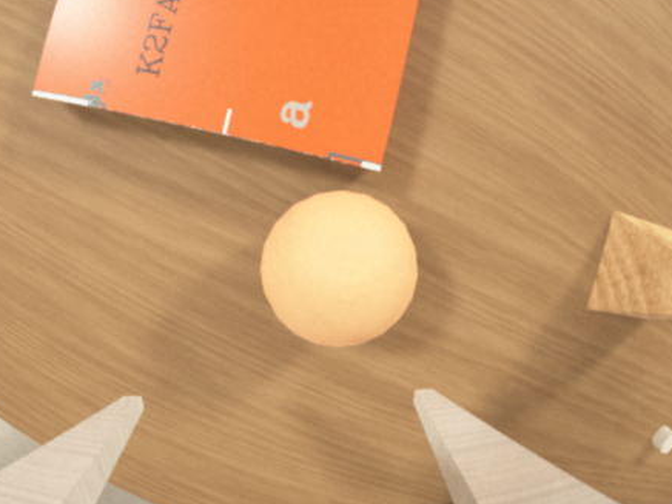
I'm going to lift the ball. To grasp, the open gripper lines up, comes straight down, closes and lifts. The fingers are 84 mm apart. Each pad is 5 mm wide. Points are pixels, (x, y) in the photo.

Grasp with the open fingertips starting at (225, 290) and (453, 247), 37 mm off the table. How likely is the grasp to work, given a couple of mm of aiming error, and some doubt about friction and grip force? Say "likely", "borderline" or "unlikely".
borderline
